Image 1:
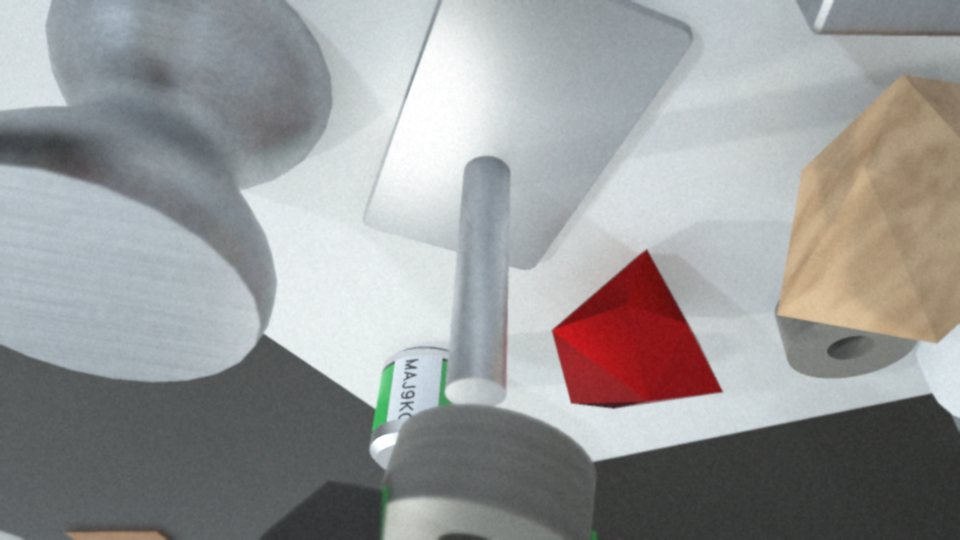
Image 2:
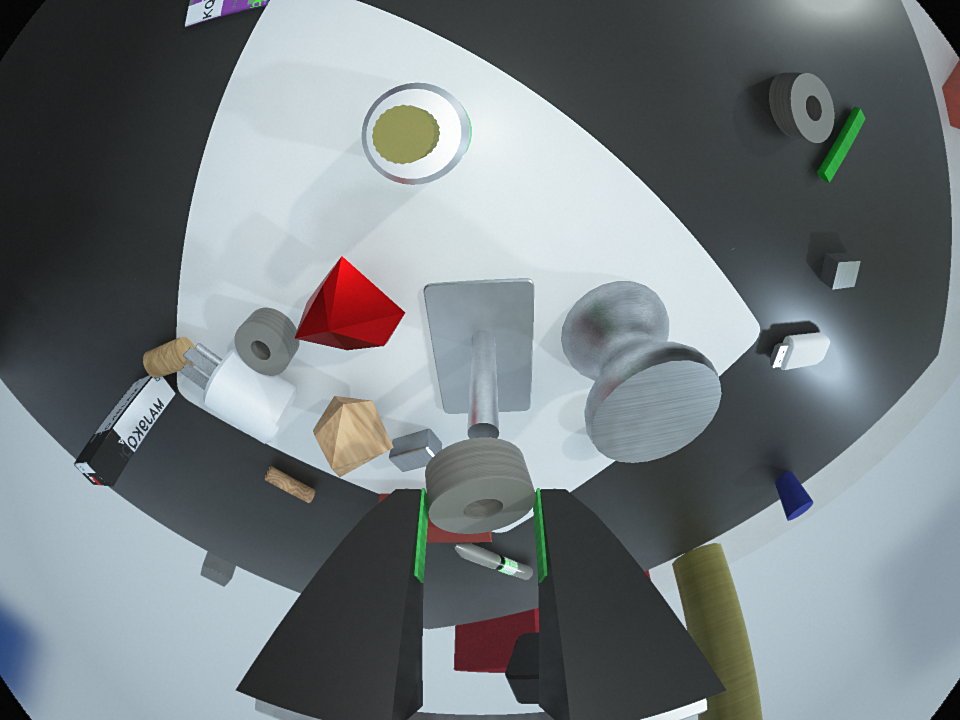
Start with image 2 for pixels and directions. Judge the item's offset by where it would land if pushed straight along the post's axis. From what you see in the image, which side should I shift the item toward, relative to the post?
The right
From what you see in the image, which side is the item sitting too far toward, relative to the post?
The left
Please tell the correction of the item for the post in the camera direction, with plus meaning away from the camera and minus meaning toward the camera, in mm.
-3.0 mm
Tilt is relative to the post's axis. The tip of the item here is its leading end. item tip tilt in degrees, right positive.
-10
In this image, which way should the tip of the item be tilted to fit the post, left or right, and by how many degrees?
Right, 10 degrees
